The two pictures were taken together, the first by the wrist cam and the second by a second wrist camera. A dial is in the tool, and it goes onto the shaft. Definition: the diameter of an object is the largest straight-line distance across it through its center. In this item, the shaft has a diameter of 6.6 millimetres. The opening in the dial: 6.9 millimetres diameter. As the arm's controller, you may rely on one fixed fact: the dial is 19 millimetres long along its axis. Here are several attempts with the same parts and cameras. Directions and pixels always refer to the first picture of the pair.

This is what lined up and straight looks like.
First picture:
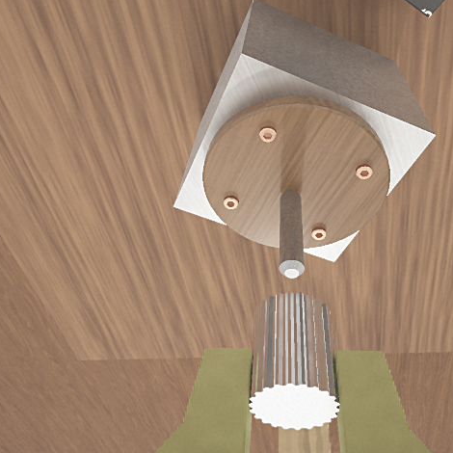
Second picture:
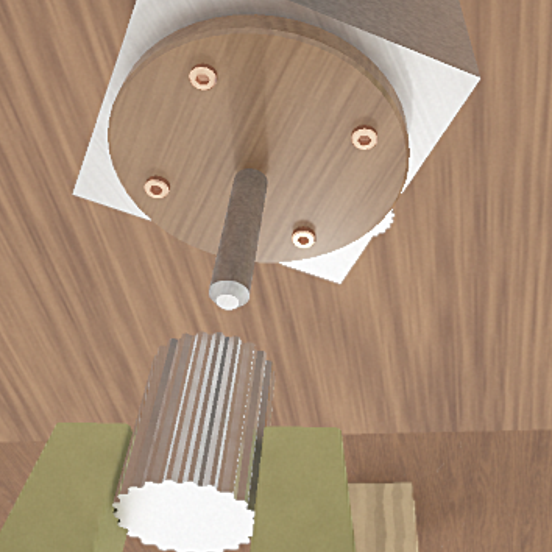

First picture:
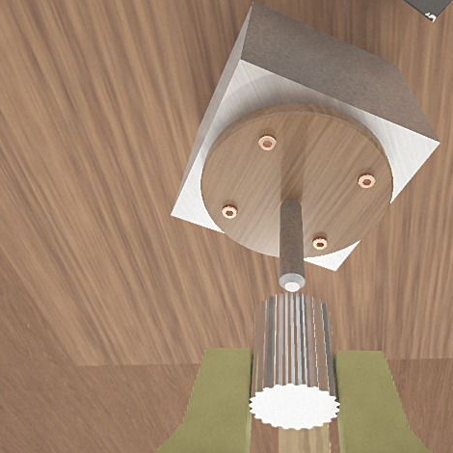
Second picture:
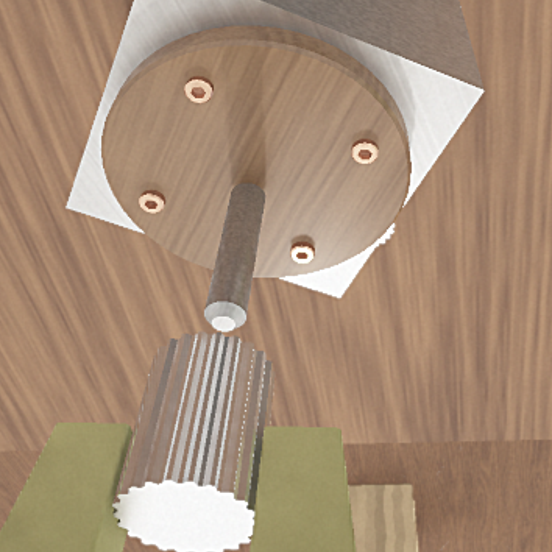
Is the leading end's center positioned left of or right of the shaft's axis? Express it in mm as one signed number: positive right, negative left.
-0.1

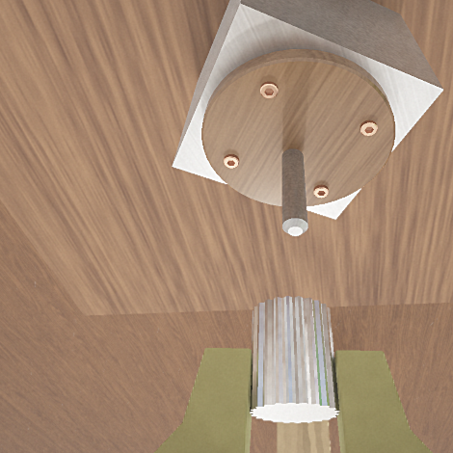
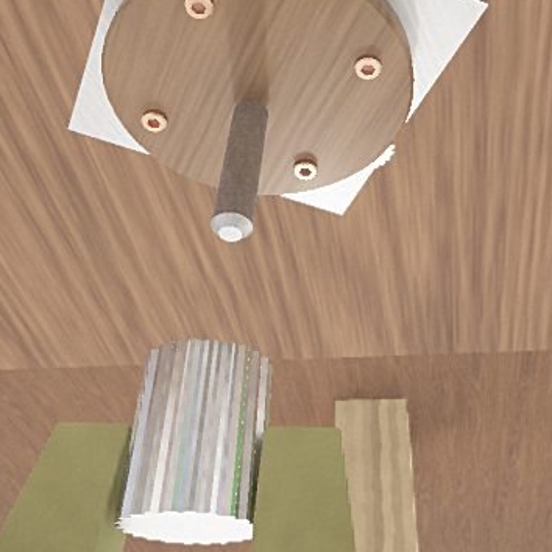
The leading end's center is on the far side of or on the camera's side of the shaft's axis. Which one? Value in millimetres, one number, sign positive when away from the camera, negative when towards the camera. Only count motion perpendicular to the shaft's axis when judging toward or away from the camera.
+7.0
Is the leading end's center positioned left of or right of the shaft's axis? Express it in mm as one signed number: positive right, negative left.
-1.6
